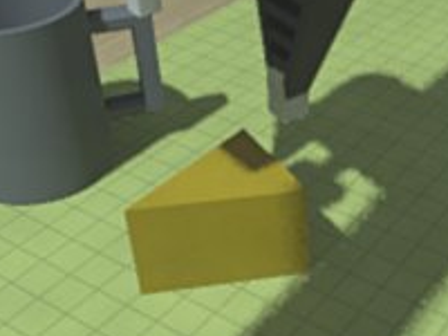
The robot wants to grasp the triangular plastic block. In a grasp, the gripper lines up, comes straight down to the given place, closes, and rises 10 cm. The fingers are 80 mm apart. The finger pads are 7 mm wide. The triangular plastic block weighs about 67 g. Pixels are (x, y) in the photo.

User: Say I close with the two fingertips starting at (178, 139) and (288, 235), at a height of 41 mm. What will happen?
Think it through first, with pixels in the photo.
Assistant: Way in: clear.
The fingers overlap it by 4 mm from their tips.
Width at the pads: 37 mm
Once gripped, the pads press on it about 20° from head-on.
Weight: about 67 g
Center of mass: (231, 216), 1 mm horizontally from the middle of where it's gripped
The pads can hold that.
Answer: It's held firmly, and lifts cleanly.
